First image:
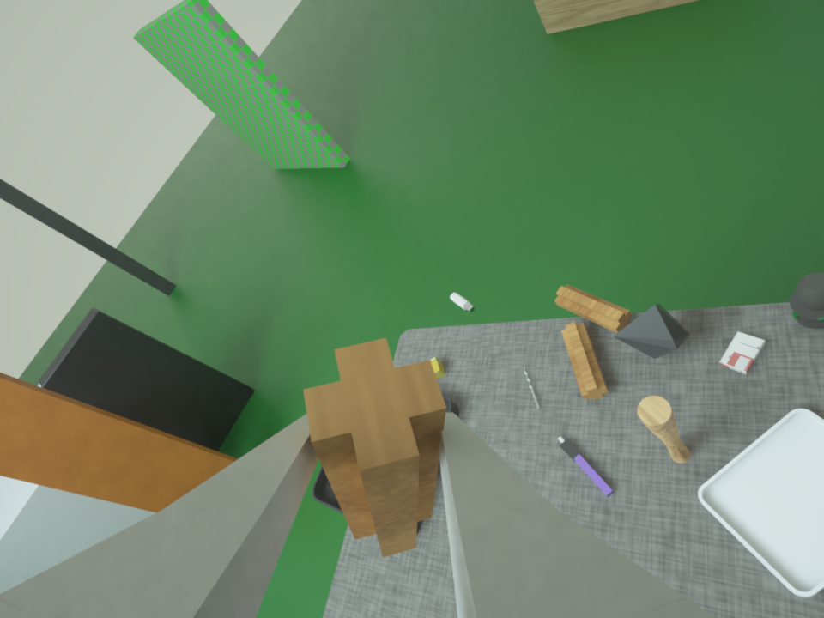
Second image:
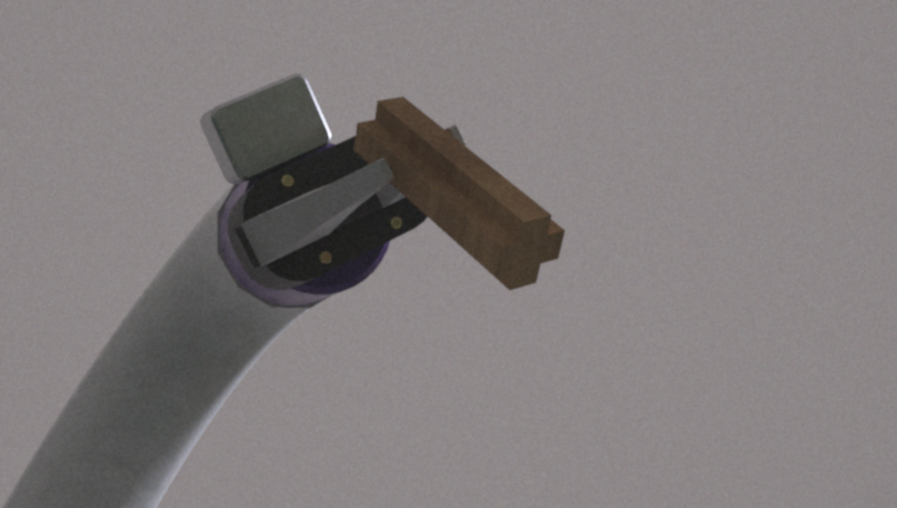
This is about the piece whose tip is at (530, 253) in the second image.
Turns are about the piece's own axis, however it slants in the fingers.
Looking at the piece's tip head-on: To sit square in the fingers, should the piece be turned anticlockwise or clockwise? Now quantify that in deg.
15 degrees anticlockwise
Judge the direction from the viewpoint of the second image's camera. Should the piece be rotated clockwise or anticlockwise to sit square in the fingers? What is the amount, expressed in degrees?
15 degrees anticlockwise
